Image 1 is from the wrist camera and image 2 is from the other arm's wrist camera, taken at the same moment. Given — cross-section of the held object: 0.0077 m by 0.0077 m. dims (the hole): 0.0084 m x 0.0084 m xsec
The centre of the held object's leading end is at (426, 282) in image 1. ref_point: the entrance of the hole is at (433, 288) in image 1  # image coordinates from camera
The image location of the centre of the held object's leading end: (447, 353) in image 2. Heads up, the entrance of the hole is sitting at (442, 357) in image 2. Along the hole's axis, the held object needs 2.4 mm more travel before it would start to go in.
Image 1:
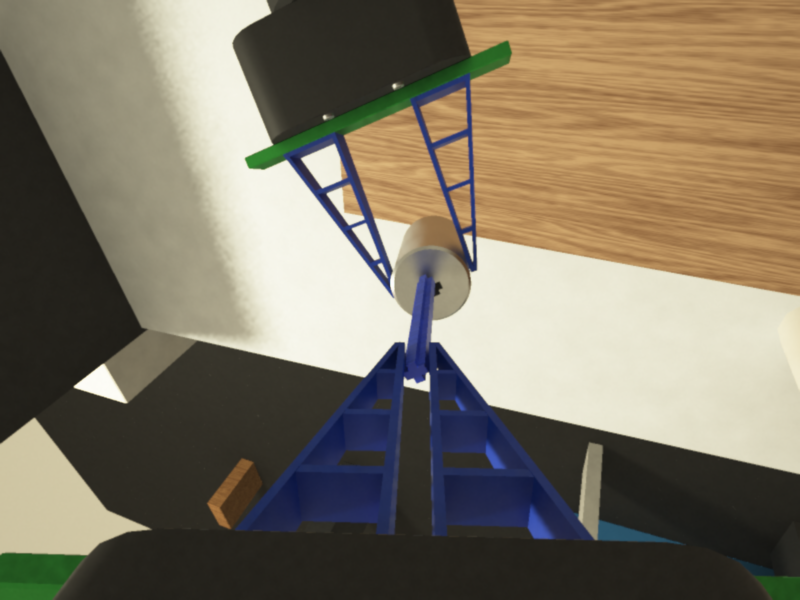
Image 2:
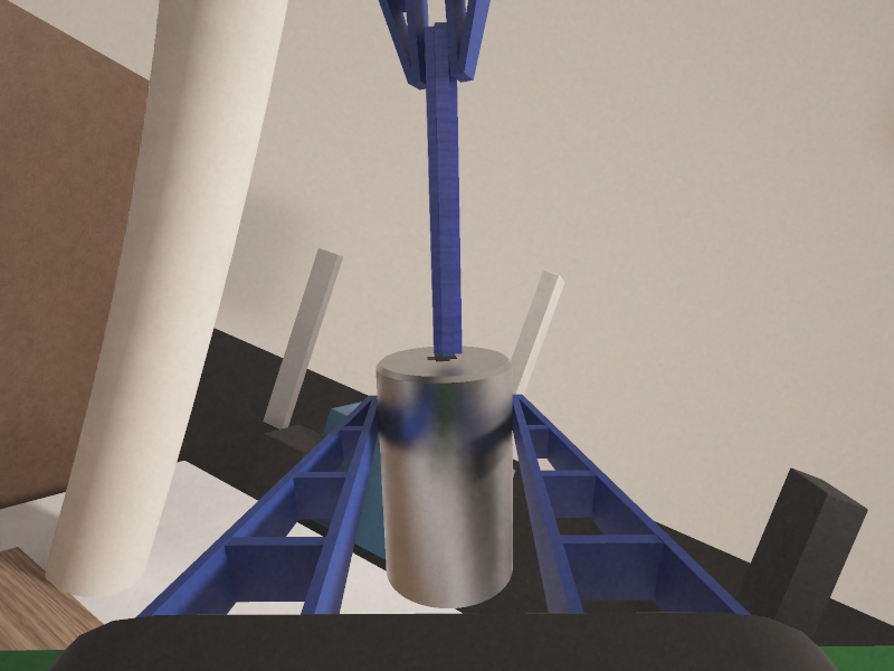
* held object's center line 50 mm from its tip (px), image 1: (420, 328)
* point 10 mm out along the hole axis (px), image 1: (432, 296)
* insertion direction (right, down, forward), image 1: [0.09, -0.39, 0.92]
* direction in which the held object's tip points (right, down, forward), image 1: [0.09, -0.38, 0.92]
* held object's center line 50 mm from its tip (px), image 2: (443, 162)
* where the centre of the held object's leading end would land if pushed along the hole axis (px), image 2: (447, 361)
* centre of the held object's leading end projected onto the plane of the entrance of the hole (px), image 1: (426, 280)

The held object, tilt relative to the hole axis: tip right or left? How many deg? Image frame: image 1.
0°

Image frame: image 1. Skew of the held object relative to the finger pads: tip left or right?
right

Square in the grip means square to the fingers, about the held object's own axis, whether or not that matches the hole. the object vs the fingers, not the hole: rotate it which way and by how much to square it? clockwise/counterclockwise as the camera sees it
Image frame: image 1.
clockwise, 26°

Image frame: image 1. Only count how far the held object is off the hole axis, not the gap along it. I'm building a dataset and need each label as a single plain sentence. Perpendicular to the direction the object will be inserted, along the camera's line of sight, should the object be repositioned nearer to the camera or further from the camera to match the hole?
It should be repositioned further from the camera.

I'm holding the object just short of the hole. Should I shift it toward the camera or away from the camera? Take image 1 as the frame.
I should shift it away from the camera.

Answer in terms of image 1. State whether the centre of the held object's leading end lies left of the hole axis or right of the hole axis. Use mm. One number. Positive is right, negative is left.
-3.5

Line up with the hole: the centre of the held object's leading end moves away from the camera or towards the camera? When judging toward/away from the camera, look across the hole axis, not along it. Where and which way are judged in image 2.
away

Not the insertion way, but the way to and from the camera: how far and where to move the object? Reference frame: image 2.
4.8 mm farther from the camera

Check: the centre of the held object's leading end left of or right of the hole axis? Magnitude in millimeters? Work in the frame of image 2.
right, 1.6 mm
